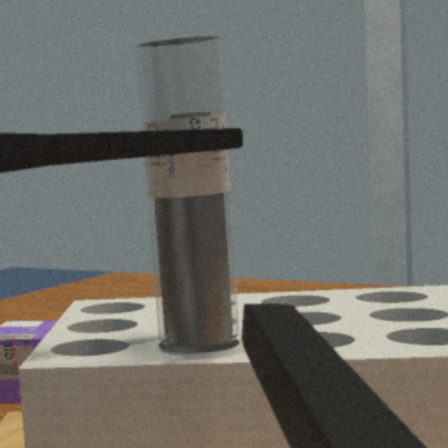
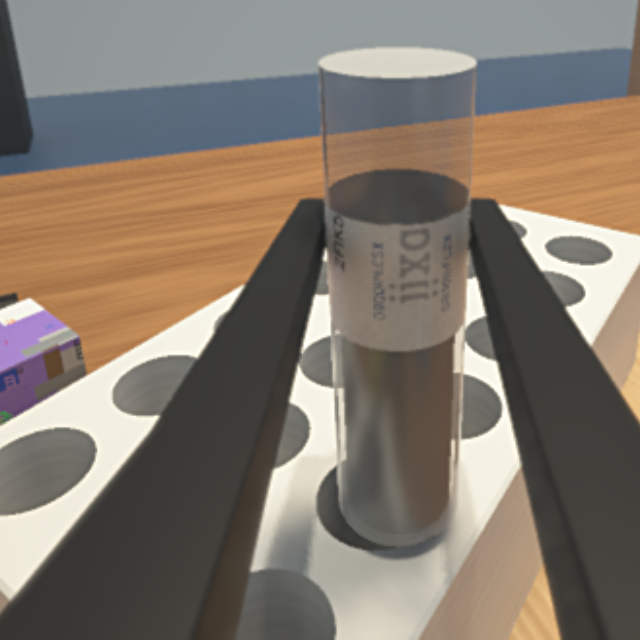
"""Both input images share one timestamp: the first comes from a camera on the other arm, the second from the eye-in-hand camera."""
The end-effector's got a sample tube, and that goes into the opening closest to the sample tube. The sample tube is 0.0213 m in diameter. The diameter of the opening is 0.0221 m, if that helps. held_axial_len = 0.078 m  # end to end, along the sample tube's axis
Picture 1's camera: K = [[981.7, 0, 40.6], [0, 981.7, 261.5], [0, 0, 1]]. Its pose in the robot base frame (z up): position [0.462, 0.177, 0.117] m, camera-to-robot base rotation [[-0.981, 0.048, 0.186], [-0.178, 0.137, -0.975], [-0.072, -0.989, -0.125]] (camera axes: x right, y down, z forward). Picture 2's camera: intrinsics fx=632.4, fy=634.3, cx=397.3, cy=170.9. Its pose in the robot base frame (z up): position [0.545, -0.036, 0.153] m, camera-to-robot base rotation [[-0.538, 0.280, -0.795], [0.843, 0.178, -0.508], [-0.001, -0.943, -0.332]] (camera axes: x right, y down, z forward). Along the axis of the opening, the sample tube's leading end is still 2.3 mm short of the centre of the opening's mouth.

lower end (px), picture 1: (199,338)
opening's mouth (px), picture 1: (198,343)
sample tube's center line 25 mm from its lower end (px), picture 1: (192,246)
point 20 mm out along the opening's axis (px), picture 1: (194,271)
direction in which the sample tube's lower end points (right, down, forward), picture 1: [0.09, 0.99, 0.13]
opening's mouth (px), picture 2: (376,496)
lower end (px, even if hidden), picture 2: (398,496)
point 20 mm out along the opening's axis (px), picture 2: (374,407)
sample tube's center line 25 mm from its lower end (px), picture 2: (398,382)
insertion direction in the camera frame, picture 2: [0.00, 0.94, 0.33]
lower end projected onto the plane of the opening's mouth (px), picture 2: (398,507)
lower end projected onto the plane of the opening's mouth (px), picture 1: (199,347)
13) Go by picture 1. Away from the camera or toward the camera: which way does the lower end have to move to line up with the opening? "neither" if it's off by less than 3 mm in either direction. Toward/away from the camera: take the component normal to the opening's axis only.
away
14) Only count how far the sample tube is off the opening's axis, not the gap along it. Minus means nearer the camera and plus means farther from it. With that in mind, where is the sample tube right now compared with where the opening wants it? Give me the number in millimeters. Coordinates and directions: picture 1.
-5 mm
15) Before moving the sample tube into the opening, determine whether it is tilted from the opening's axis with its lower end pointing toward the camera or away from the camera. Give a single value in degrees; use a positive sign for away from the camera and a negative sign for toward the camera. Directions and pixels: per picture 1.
1
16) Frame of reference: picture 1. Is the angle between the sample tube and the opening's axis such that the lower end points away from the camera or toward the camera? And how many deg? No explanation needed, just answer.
1° away
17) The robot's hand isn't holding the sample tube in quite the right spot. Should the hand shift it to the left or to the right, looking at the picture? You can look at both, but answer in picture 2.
It should shift it to the left.
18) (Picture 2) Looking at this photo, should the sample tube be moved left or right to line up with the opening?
It should be moved left.
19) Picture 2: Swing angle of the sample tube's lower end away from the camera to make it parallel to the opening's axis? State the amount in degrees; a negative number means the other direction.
-1
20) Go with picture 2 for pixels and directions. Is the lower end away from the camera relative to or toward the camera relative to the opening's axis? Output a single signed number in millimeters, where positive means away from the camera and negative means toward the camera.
-2
